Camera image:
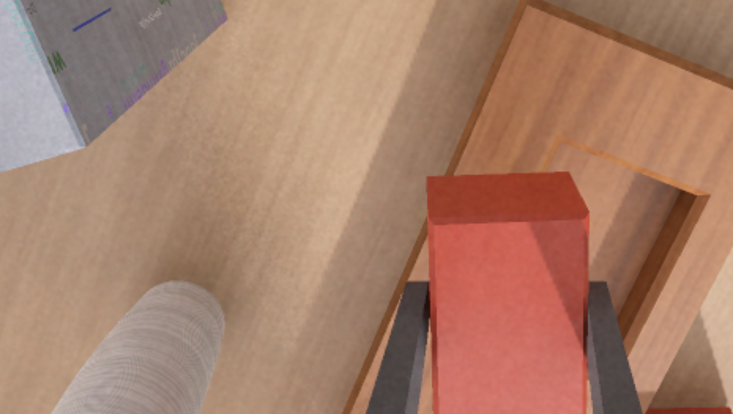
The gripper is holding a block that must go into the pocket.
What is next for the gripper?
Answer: Tilt the block's back end 3 degrees left and 3 degrees to the far side, pivoting on its leading end. Twist it 23 degrees clockwise, as seen from its back end. Shift the block 18.2 mm right and 15.0 mm to the far side. Then push it straight in.
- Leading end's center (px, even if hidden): (498, 276)
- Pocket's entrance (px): (585, 266)
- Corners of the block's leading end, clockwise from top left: (431, 179), (563, 175), (561, 367), (436, 374)
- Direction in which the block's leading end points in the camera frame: [-0.10, -0.24, 0.97]
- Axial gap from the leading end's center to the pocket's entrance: 27.6 mm
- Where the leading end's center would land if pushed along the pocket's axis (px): (494, 220)
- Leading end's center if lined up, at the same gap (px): (601, 327)
